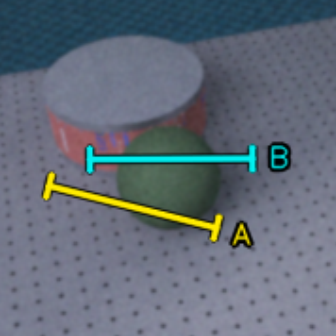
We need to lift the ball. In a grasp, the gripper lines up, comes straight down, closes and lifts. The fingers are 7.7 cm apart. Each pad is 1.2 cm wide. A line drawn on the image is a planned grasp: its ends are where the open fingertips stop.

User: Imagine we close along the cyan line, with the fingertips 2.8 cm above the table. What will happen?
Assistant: It's held firmly, and lifts cleanly.
